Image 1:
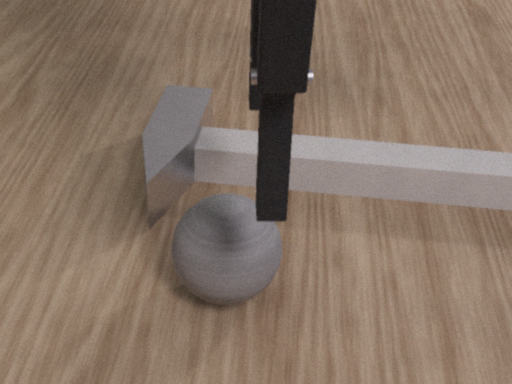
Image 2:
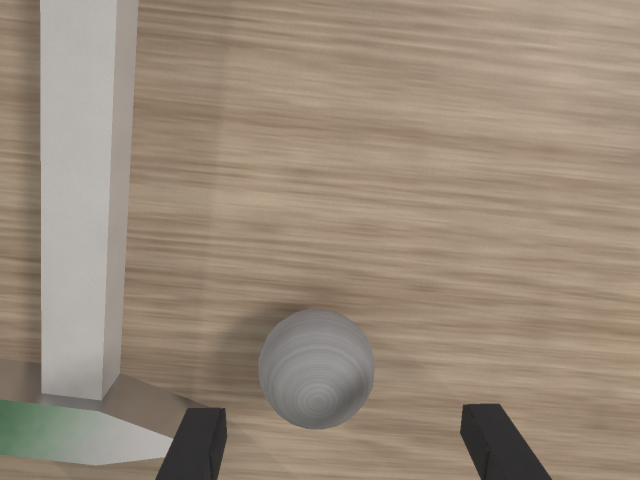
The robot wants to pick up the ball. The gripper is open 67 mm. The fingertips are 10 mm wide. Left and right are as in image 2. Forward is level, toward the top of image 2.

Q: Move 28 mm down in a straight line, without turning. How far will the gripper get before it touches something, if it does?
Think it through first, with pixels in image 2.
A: Path of the gripper's tip: (344, 420) to (338, 367)
Height above the table: 73 mm to 45 mm
Nothing is in the way.
Answer: All the way
